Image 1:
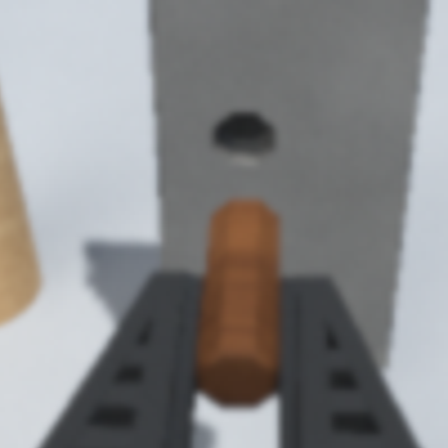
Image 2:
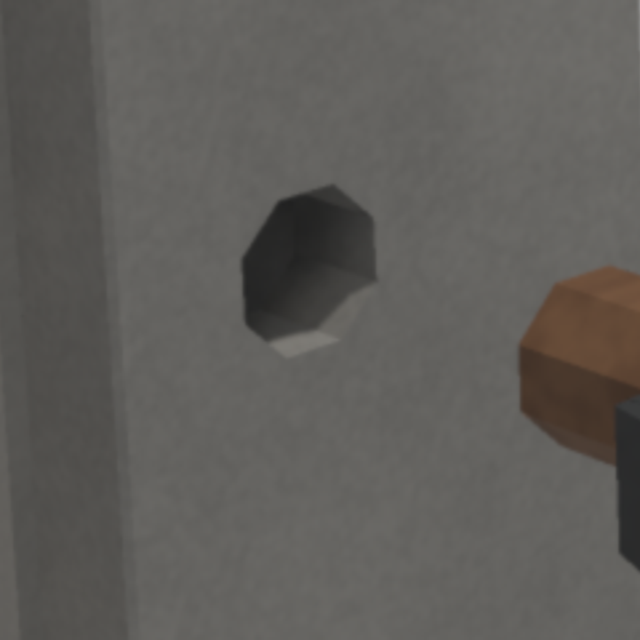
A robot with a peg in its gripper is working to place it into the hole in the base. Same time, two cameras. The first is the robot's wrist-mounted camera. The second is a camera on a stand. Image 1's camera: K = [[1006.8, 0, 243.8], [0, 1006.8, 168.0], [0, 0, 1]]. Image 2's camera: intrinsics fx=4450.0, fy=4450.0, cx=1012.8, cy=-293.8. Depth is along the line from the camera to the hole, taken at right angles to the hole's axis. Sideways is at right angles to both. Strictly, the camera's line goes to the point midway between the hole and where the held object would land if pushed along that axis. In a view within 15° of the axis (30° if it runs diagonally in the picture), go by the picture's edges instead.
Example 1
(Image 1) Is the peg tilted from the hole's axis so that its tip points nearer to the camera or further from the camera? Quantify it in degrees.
0.0°
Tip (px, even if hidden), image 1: (245, 224)
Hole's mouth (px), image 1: (244, 139)
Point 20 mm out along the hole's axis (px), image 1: (239, 216)
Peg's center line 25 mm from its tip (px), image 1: (238, 357)
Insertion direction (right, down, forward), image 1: [0.03, -0.55, 0.83]
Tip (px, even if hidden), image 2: (579, 353)
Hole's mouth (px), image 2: (310, 270)
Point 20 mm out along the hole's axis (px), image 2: (541, 353)
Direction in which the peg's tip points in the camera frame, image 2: [-0.73, -0.14, 0.68]
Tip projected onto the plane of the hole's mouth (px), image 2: (321, 261)
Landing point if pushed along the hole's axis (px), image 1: (249, 137)
